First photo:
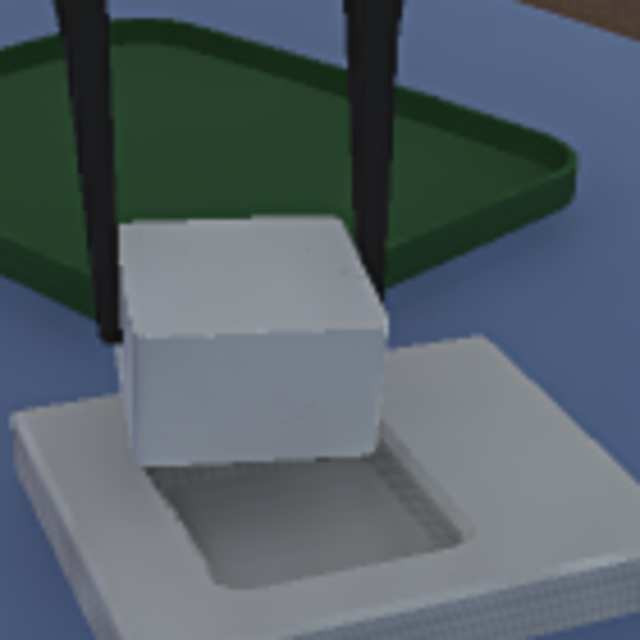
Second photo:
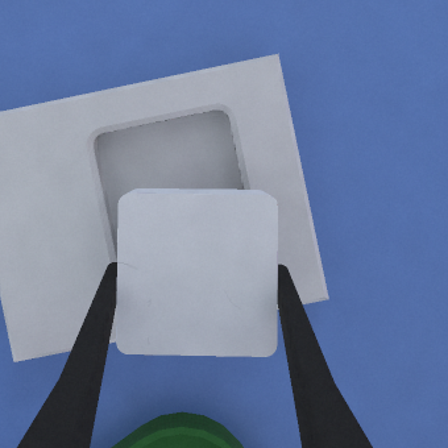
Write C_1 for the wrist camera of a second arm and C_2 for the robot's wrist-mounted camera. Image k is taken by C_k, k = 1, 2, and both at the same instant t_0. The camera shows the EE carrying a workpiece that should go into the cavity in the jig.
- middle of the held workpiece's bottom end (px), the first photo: (239,395)
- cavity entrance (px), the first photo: (301,490)
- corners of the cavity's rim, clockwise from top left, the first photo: (142,448), (363,409), (472,536), (227,587)
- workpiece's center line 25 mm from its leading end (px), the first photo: (244,282)
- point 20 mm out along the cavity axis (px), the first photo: (306,397)
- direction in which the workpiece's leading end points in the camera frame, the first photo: [0.01, 0.78, 0.63]
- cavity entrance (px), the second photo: (172,190)
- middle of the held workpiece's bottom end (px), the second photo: (197,259)
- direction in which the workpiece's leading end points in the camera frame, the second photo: [0.03, 0.04, 1.00]
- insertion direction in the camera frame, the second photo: [0.02, -0.01, 1.00]
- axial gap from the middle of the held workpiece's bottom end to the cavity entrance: 0.9 cm
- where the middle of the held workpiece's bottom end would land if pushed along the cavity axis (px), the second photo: (197,254)
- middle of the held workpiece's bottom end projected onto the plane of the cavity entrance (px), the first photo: (238,433)
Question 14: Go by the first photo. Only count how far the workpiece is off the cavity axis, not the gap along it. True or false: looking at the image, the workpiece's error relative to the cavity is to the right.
False
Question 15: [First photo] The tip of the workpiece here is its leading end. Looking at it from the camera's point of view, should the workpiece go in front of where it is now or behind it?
front
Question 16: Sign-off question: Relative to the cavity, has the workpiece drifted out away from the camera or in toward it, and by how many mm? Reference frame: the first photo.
Out away from the camera, 20 mm
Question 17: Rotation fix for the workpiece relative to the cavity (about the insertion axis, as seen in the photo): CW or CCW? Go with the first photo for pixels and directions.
CCW
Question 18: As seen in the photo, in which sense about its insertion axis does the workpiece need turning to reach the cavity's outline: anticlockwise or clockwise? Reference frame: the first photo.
anticlockwise
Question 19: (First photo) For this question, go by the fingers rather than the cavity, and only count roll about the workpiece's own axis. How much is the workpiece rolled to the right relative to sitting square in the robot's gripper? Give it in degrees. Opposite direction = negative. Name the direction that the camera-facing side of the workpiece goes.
0
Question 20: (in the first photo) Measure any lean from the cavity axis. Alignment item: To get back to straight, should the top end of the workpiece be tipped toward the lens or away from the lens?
The top end should be tipped 2° away from the lens.
